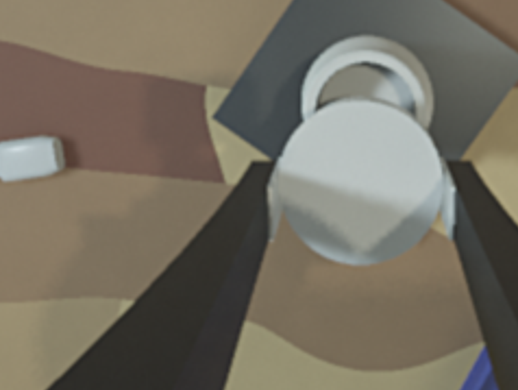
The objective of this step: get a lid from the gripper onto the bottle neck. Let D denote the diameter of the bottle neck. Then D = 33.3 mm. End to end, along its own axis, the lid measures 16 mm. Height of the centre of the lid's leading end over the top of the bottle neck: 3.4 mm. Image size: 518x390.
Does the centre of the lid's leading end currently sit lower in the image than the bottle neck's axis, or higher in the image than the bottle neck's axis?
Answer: lower

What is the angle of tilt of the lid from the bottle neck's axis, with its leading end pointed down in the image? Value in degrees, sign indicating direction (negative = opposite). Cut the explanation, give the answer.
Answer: 0.0
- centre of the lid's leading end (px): (363, 170)
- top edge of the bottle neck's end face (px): (365, 52)
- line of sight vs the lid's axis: 11.4 degrees
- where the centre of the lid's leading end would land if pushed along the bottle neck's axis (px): (363, 167)
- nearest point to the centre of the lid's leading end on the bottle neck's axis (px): (365, 113)
